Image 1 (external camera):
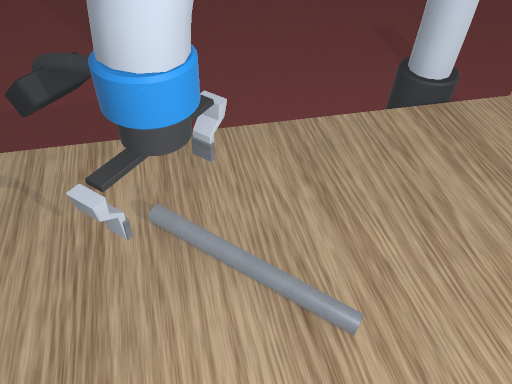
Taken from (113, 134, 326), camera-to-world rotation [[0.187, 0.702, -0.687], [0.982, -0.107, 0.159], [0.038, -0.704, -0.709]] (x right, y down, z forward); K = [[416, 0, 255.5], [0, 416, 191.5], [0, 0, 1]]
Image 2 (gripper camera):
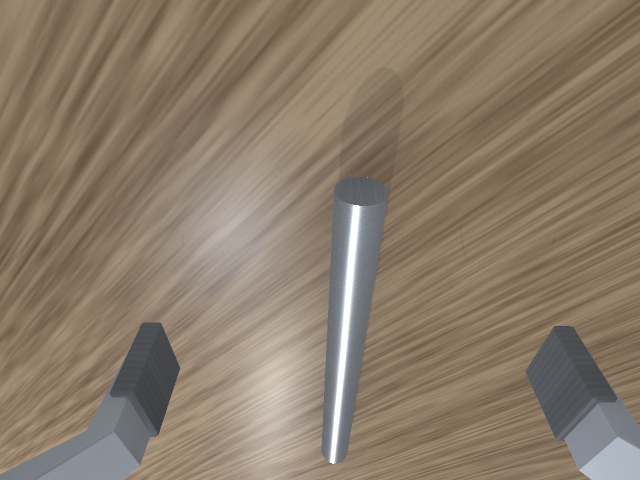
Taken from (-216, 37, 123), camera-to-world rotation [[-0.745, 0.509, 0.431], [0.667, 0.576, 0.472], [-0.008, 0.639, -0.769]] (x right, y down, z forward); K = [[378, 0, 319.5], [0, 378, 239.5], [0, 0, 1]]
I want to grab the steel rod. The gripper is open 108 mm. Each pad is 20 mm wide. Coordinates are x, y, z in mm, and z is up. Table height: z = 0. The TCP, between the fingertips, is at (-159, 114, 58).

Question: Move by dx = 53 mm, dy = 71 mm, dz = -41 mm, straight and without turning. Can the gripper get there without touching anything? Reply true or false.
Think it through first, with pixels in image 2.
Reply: Path of the gripper's tip: (354, 348) to (355, 379)
Height above the table: 58 mm to 17 mm
Nothing is in the way.
Answer: true

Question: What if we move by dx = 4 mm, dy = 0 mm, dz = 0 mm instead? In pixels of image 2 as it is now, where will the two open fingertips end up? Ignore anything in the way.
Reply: (165, 351) and (525, 354)

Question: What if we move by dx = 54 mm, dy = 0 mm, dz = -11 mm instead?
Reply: (99, 376) and (383, 379)

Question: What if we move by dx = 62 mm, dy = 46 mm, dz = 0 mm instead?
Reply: (179, 450) and (435, 453)

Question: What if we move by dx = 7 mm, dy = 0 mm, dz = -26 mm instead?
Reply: (182, 290) and (485, 292)
